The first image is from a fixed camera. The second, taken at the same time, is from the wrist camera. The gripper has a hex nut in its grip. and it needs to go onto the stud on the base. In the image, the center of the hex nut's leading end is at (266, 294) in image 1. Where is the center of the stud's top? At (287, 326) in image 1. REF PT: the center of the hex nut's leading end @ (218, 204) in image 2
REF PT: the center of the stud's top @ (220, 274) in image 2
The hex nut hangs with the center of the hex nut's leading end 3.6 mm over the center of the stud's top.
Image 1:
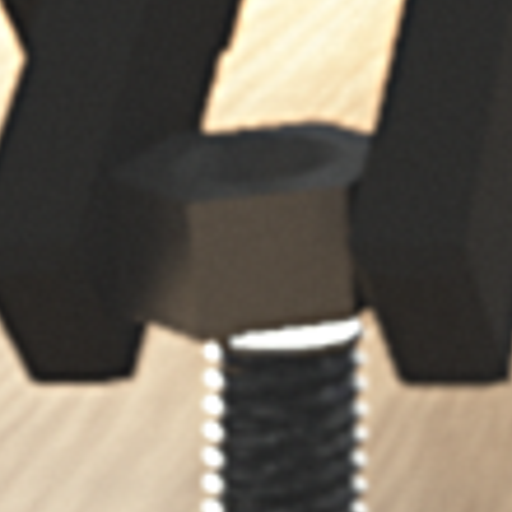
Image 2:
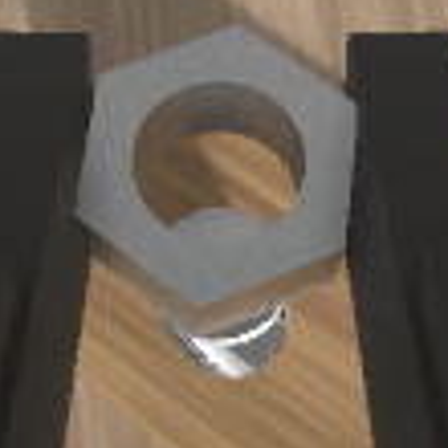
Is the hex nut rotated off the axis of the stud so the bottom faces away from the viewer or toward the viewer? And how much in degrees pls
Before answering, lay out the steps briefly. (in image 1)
Bottom at (266, 294)
10 mm back along its center line: (257, 161)
If it were straight, that would be at (266, 158)
The difference has a component of 2.2 px toward the viewer
At about 2.54 px/mm, that's 2.2 / 2.54 = 0.9 mm
Its rear end leans asin(0.9 / 10) = 5° that way, so its bottom points away from the viewer
Answer: 5 degrees away
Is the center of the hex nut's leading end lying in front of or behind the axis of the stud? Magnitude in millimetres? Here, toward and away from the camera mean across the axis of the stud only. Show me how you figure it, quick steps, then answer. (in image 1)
Bottom at (266, 294), stud at (287, 326)
Gap along the axis ≈ 3.6 mm
Pushed straight on, it lands at (265, 343)
Its miss has a component of 15.7 px toward the viewer
Scale that way ≈ 3.26 px/mm
Offset = 15.7 / 3.26 = 4.8 mm
Answer: 4.8 mm in front
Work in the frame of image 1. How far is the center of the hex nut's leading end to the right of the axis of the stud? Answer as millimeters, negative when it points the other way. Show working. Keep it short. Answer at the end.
Bottom at (266, 294), stud at (287, 326)
Gap along the axis ≈ 3.6 mm
Pushed straight on, it lands at (265, 343)
Its miss has a component of 21.3 px to the left
Scale that way ≈ 13.48 px/mm
Offset = 21.3 / 13.48 = 1.6 mm
Answer: -1.6
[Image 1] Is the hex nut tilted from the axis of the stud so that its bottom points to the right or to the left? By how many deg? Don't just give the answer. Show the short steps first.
Bottom at (266, 294)
10 mm back along its center line: (257, 161)
If it were straight, that would be at (266, 158)
The difference has a component of 9.0 px to the left
At about 13.61 px/mm, that's 9.0 / 13.61 = 0.7 mm
Its rear end leans asin(0.7 / 10) = 4° that way, so its bottom points to the right
Answer: 4 degrees right
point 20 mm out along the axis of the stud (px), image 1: (288, 60)
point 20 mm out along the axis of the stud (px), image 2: (209, 225)
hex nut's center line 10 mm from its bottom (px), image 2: (218, 161)
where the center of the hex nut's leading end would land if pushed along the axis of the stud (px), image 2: (220, 214)
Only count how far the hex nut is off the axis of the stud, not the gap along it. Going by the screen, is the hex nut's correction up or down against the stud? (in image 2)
The correction is down on the screen.
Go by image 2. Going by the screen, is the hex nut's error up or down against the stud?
The error is up on the screen.
